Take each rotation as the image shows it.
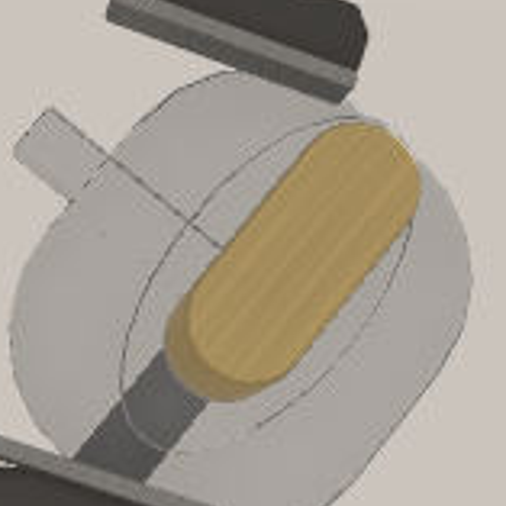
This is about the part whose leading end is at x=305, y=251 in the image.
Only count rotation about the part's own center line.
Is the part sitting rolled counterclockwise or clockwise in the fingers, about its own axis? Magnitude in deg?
clockwise, 21 deg
